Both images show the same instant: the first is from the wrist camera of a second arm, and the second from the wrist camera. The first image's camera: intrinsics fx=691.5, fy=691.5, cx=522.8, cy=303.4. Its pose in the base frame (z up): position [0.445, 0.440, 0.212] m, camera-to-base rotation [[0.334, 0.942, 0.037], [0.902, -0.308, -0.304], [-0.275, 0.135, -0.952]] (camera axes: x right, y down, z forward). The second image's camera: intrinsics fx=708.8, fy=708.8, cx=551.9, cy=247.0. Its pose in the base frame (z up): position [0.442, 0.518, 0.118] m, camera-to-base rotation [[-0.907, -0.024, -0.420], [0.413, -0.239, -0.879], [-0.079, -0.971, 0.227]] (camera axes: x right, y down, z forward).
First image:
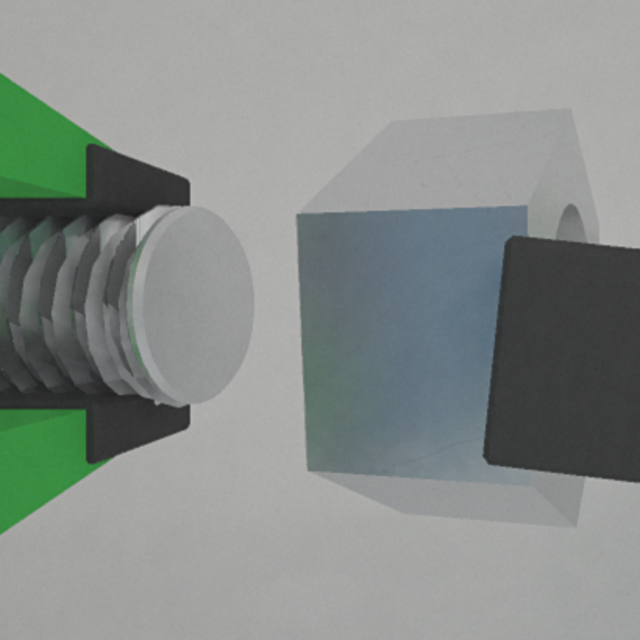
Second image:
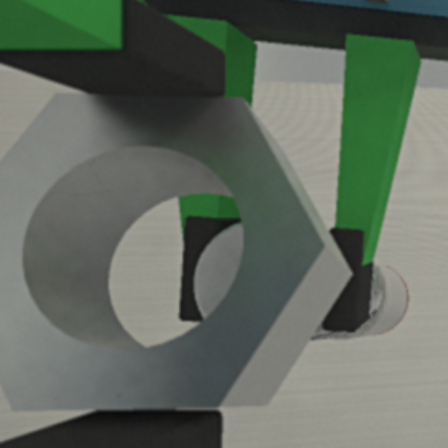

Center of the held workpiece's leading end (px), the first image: (395, 321)
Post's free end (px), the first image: (206, 304)
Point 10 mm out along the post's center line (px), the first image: (286, 305)
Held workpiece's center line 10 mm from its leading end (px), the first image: (479, 322)
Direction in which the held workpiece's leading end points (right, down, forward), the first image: [-0.97, 0.00, 0.25]
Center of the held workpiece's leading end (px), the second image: (198, 273)
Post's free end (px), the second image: (259, 281)
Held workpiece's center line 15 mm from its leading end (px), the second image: (154, 253)
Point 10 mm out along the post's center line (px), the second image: (241, 279)
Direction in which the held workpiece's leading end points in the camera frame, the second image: [-0.11, 0.21, 0.97]
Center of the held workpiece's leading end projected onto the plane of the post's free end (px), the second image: (248, 281)
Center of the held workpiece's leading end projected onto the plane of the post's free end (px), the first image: (206, 320)
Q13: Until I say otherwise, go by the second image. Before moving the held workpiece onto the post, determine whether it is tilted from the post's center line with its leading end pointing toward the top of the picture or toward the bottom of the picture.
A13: Down
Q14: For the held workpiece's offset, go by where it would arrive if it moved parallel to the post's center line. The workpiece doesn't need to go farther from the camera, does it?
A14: No, it doesn't.
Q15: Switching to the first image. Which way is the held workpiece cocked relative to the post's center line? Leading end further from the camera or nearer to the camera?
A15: Further
